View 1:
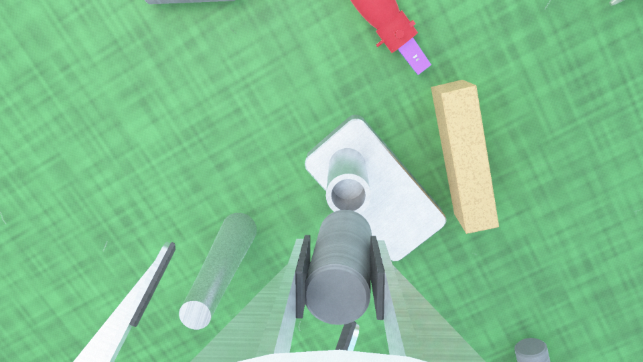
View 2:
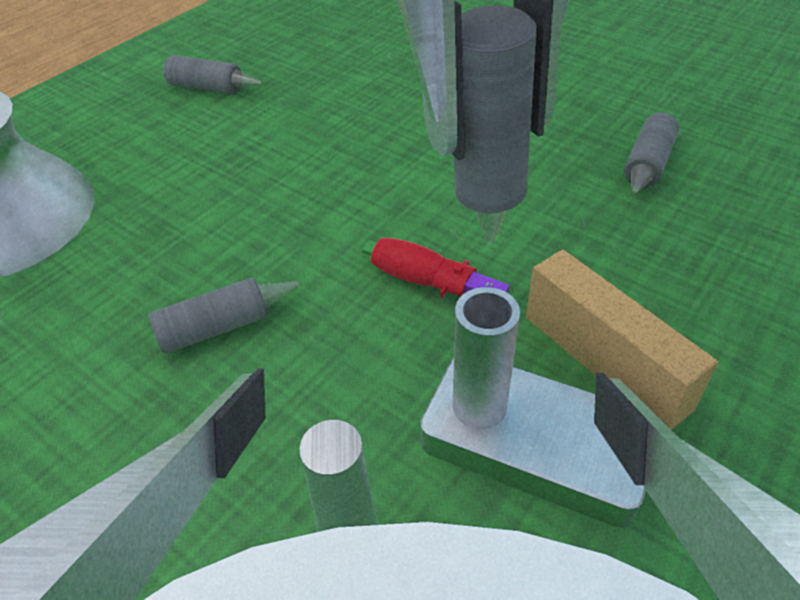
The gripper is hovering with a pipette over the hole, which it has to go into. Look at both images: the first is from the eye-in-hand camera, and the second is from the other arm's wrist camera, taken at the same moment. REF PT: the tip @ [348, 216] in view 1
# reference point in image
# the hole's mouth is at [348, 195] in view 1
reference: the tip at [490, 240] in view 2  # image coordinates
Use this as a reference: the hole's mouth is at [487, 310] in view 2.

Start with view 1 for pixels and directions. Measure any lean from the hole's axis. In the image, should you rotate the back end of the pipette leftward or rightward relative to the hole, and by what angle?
Rightward, 4°
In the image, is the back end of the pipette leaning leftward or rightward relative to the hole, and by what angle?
Leftward, 4°
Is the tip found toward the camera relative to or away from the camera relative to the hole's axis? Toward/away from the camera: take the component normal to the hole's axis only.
Toward
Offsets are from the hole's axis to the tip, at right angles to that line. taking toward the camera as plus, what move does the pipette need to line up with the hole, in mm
-1 mm
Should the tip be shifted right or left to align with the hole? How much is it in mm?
0 mm
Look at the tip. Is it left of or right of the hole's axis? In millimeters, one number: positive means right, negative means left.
0
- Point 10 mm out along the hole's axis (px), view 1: [348, 203]
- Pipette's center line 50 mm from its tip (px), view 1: [338, 279]
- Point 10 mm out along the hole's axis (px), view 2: [489, 286]
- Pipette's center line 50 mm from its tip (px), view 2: [491, 68]
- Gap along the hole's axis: 27 mm
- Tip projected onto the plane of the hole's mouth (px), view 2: [485, 309]
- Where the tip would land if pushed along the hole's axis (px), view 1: [347, 193]
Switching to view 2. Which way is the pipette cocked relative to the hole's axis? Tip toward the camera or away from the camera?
Away
